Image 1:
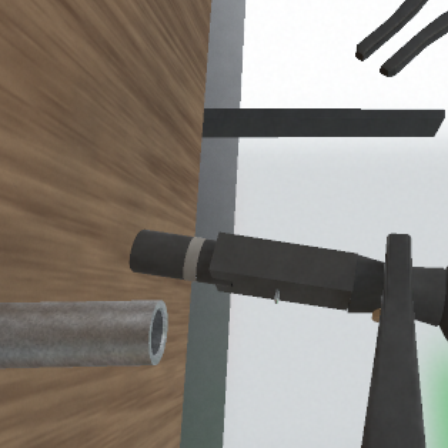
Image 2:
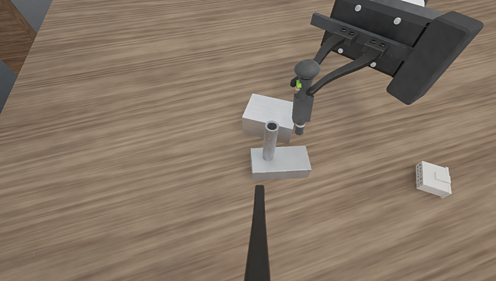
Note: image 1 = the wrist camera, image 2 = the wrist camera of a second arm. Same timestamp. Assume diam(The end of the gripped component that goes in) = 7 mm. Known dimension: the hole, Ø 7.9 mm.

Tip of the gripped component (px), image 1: (137, 250)
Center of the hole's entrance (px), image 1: (158, 332)
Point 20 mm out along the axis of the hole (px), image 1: (267, 330)
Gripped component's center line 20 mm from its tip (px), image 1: (259, 268)
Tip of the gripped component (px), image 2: (299, 132)
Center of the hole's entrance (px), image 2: (272, 125)
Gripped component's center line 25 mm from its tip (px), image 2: (302, 107)
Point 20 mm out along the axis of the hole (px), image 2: (274, 108)
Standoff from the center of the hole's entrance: 1 mm
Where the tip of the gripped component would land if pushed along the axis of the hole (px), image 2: (298, 133)
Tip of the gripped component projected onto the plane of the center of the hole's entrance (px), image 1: (133, 250)
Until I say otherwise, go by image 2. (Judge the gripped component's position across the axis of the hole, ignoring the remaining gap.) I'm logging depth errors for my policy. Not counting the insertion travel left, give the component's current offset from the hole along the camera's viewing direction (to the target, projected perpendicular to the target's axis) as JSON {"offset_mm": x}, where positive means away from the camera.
{"offset_mm": -2}
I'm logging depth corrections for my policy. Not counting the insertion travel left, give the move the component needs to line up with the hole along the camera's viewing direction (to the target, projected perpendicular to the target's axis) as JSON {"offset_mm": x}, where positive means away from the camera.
{"offset_mm": 2}
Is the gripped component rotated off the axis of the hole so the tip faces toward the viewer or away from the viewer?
Toward
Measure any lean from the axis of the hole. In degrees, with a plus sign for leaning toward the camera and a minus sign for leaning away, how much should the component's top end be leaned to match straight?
+7°
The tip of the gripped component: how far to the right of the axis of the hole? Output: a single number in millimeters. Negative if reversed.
22
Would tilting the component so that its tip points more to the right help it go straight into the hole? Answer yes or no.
no
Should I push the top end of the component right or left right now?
Right
